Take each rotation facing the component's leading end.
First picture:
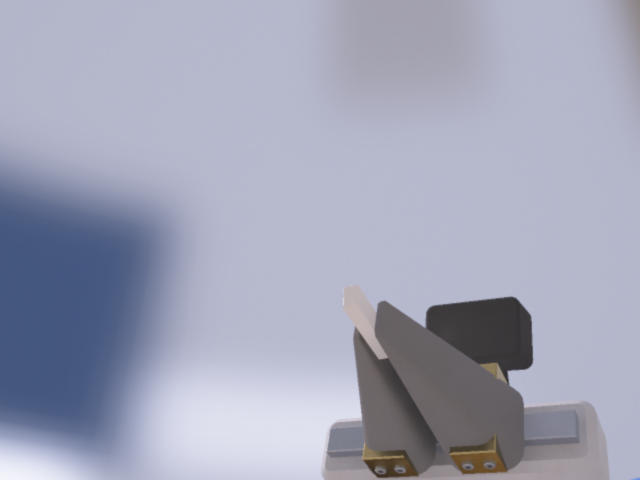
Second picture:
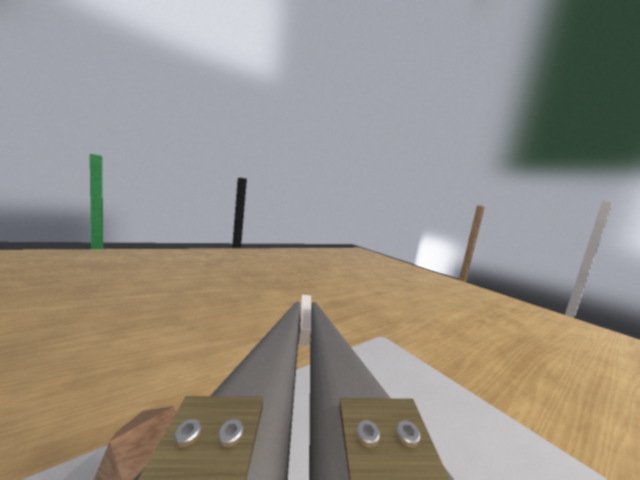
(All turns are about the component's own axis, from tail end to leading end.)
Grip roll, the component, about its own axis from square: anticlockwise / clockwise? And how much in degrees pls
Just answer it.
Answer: 5 degrees anticlockwise
